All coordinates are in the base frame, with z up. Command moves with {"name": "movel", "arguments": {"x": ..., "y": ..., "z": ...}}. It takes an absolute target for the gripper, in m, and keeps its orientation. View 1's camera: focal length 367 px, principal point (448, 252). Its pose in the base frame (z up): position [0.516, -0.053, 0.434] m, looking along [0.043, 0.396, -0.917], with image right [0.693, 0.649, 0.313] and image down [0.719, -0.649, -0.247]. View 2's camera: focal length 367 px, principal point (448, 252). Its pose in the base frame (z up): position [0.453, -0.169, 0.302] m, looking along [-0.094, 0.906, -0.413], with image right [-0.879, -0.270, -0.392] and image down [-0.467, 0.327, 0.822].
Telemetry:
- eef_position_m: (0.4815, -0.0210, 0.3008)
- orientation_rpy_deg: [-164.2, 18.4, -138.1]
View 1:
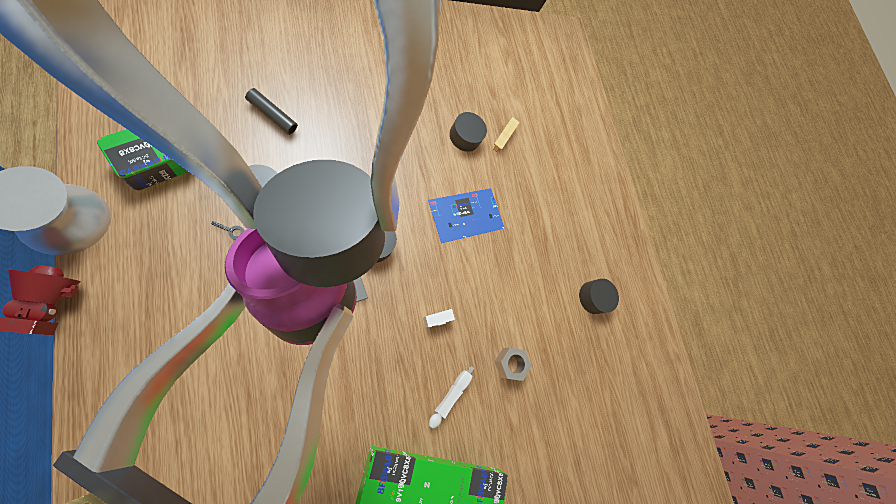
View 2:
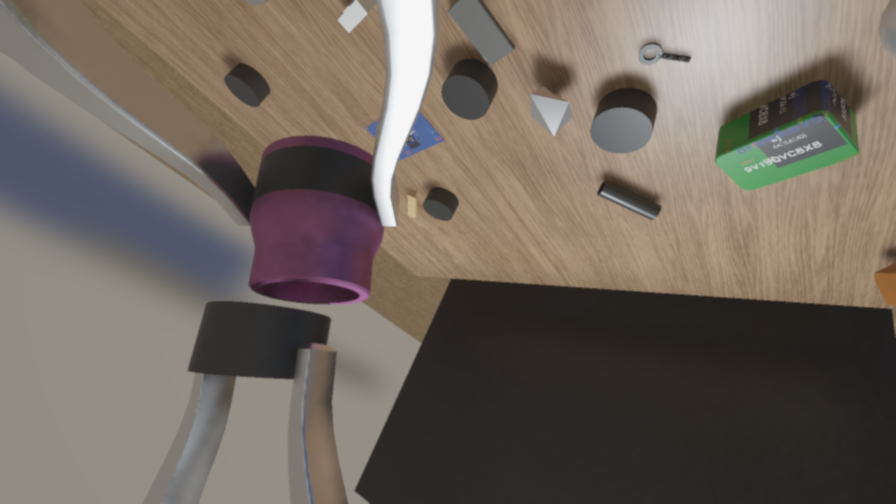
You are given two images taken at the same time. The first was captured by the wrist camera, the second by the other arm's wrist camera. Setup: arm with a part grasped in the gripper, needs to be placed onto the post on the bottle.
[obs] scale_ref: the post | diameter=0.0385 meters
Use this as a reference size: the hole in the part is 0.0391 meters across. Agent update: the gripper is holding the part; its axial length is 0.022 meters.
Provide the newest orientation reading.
[-164.2, 18.4, -138.1]
